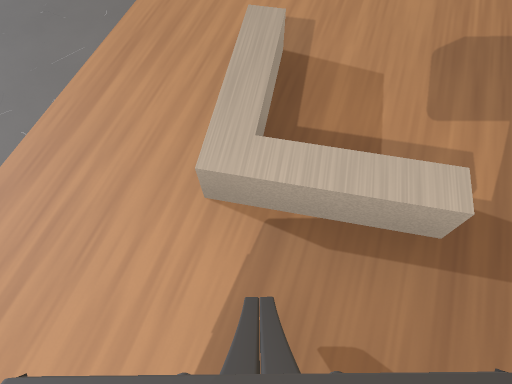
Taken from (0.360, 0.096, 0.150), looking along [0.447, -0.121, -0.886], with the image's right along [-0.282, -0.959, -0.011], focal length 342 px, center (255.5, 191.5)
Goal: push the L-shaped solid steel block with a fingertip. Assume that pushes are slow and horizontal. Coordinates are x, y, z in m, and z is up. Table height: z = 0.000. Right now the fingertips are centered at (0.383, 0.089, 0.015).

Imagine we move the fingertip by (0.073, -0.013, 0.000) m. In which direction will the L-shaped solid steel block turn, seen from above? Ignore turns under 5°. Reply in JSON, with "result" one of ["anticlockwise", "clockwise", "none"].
{"result": "clockwise"}
